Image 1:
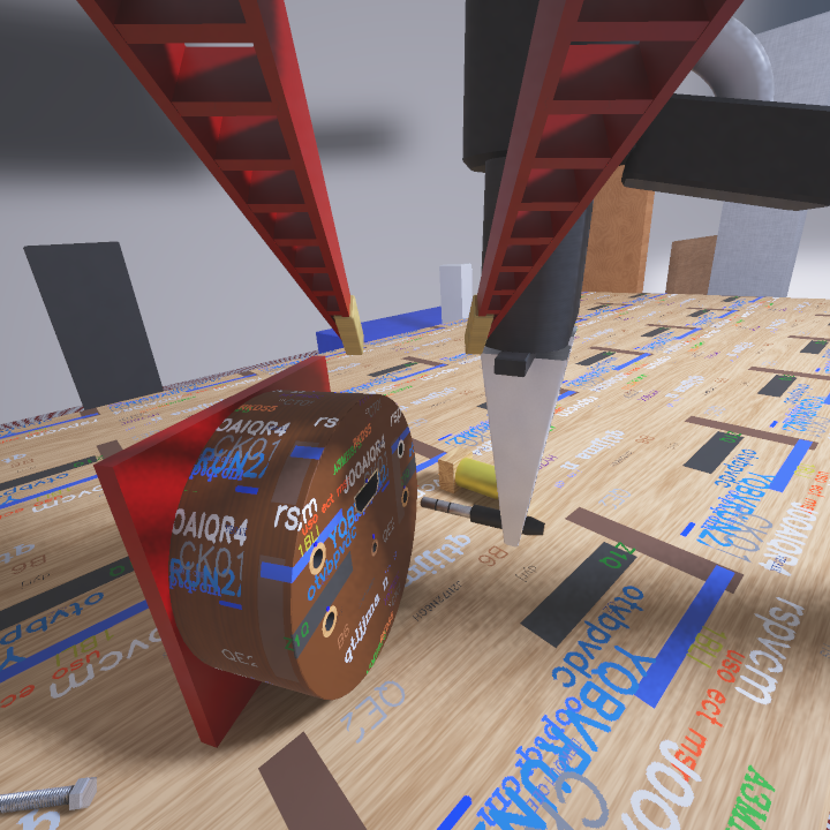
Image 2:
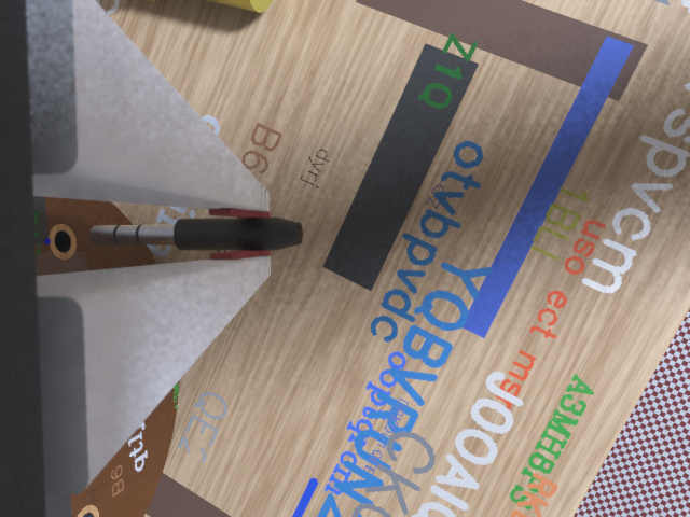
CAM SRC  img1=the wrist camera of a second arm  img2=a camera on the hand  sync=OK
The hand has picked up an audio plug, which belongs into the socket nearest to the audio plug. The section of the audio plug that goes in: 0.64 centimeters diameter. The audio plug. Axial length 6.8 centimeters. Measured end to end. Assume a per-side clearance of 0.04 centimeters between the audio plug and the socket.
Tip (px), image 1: x=421, y=501
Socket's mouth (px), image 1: x=405, y=496
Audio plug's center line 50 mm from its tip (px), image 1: x=509, y=521
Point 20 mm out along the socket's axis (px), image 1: x=438, y=500
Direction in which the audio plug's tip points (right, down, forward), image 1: [-0.92, -0.14, 0.36]
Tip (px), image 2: x=93, y=235
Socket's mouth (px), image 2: x=62, y=241
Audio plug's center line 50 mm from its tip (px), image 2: x=243, y=234
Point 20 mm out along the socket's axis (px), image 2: x=117, y=235
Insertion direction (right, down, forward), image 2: [-0.97, 0.08, 0.24]
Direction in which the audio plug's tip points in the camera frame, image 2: [-0.98, 0.00, 0.17]
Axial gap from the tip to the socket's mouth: 9 mm
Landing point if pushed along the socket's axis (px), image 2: x=68, y=238
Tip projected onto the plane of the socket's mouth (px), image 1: x=406, y=499
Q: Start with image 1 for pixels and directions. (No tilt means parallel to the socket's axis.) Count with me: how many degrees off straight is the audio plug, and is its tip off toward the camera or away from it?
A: 2 degrees, away from the camera.
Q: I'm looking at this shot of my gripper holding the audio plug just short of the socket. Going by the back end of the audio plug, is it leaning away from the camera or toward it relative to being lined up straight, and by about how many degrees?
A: Toward the camera, 2°
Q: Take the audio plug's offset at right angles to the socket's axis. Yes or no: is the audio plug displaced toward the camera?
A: No
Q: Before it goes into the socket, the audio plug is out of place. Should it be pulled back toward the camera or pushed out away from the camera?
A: Pulled back
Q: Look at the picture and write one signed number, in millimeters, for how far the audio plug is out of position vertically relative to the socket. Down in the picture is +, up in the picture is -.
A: +2 mm
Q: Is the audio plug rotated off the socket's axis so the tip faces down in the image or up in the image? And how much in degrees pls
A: Up, 6 degrees
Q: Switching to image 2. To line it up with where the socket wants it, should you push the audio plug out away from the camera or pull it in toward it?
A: Pull in
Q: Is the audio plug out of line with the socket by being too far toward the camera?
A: No
